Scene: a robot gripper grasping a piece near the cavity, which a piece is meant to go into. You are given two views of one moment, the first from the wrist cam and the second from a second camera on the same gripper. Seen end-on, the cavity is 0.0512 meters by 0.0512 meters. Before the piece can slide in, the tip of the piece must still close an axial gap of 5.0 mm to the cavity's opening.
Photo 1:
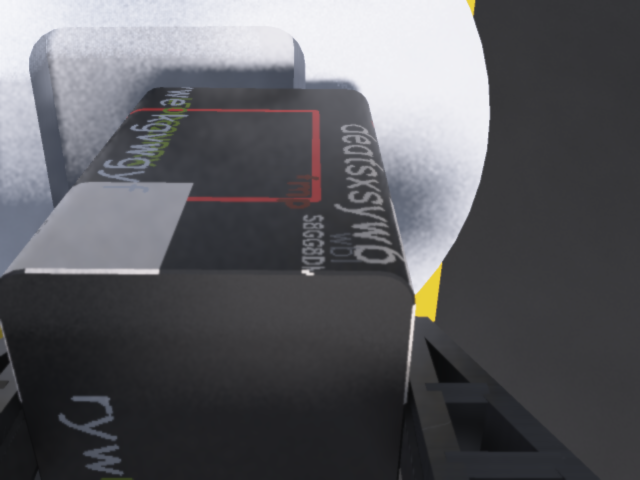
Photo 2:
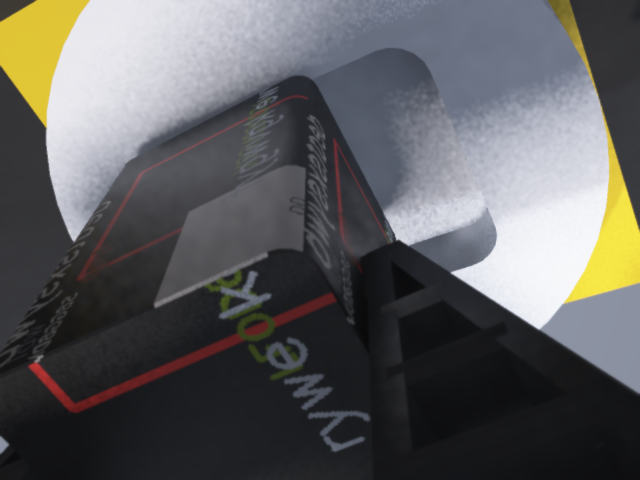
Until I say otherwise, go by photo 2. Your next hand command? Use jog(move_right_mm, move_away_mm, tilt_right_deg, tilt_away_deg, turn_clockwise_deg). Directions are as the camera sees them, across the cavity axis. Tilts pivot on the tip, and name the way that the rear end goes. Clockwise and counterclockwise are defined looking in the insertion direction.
jog(15.8, -5.7, -7, 7, 1)
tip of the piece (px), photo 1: [258, 193]
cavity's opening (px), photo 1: [179, 157]
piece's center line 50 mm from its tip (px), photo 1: [231, 343]
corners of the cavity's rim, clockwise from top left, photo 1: [21, 27], [306, 25], [302, 259], [65, 275]
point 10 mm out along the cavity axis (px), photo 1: [178, 176]
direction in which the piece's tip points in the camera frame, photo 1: [-0.01, -0.47, 0.88]
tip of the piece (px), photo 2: [263, 209]
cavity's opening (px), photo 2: [347, 197]
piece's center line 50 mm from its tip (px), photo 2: [239, 364]
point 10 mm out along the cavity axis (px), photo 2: [341, 222]
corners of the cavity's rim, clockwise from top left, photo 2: [181, 138], [414, 33], [507, 254], [296, 320]
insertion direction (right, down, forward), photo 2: [0.14, -0.54, 0.83]
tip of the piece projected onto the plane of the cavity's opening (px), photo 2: [268, 197]
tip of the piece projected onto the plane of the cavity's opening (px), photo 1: [256, 183]
